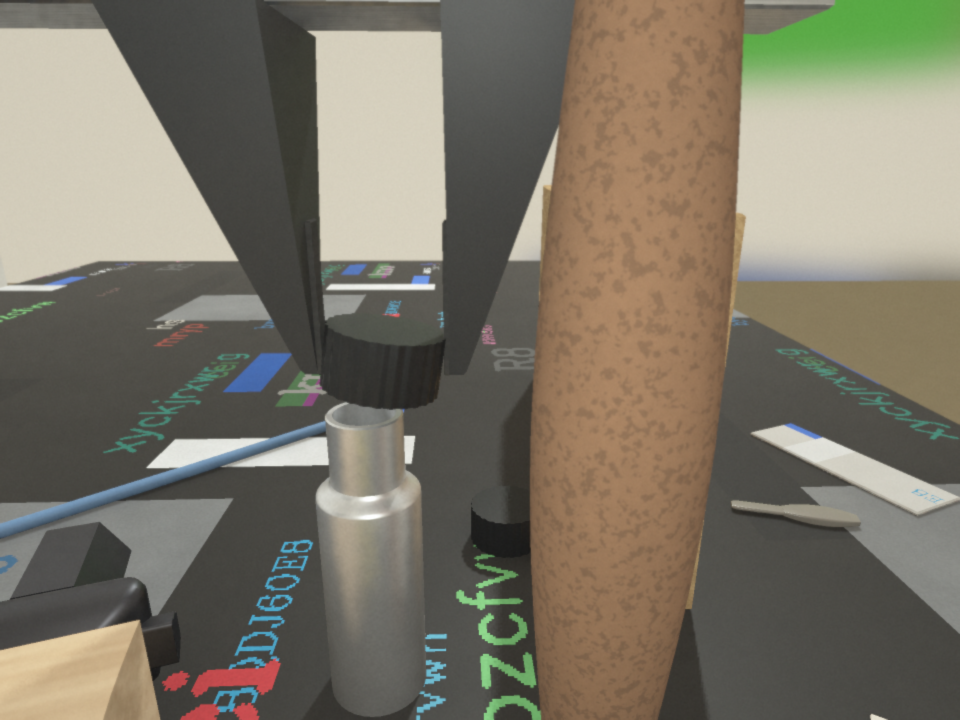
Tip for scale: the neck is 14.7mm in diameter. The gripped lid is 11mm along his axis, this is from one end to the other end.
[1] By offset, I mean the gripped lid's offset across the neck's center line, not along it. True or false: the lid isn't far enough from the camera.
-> True
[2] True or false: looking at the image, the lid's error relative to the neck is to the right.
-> True
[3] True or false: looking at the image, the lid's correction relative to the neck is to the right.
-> False
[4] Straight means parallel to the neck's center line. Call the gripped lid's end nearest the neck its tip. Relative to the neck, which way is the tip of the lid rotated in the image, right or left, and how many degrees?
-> Left, 9 degrees
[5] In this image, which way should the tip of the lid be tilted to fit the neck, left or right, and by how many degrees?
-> Right, 9 degrees
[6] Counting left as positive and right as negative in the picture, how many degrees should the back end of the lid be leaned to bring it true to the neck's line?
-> 9°
